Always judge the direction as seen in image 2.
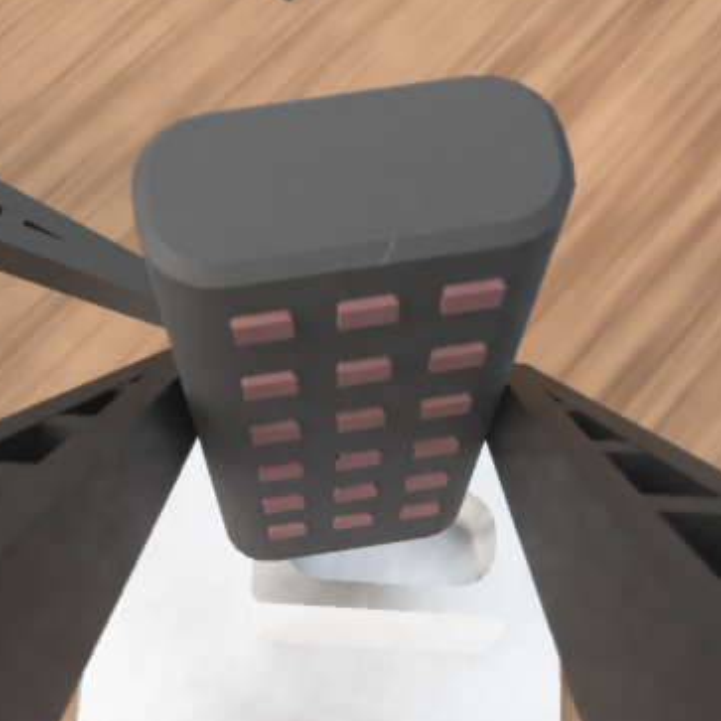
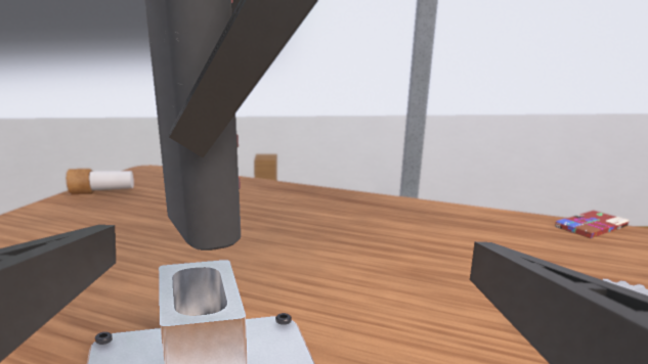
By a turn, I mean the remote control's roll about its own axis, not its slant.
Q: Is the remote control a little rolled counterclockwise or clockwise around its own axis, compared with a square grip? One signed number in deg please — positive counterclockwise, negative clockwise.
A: +12
